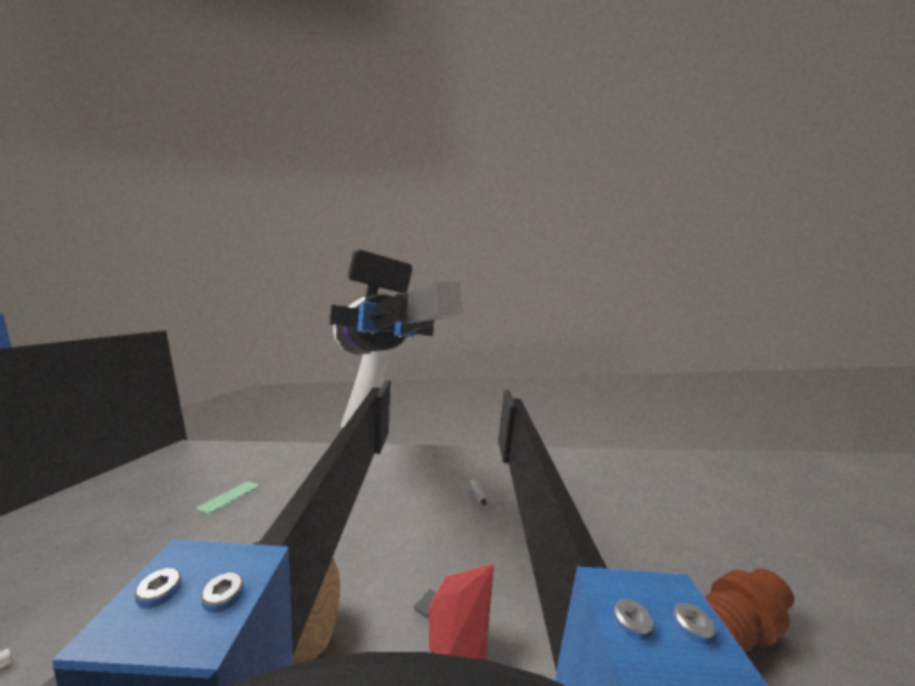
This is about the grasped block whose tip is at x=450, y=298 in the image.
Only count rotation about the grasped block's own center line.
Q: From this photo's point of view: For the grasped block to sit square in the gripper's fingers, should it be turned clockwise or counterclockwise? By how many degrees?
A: 11° clockwise
